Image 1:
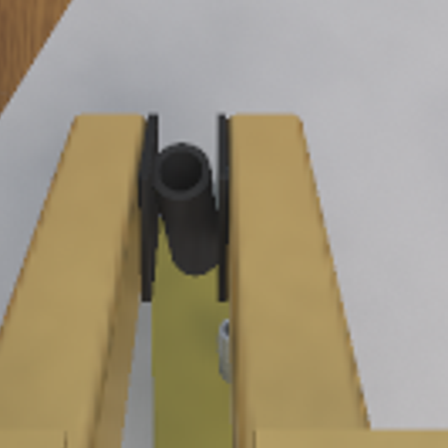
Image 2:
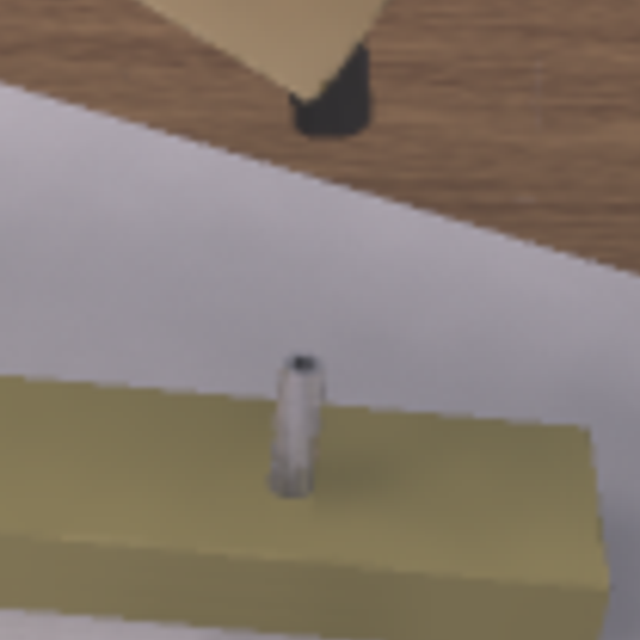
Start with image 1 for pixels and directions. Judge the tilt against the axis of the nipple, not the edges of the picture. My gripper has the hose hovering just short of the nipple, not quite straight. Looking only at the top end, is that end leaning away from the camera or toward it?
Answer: Toward the camera.
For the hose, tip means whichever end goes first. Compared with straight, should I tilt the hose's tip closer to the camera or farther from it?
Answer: Closer to the camera.
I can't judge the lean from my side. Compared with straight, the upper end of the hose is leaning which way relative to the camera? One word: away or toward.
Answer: toward
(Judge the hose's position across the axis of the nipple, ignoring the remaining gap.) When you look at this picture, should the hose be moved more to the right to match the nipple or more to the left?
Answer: right
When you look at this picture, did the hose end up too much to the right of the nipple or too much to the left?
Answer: left
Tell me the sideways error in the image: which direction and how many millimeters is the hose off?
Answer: Left, 4.9 mm
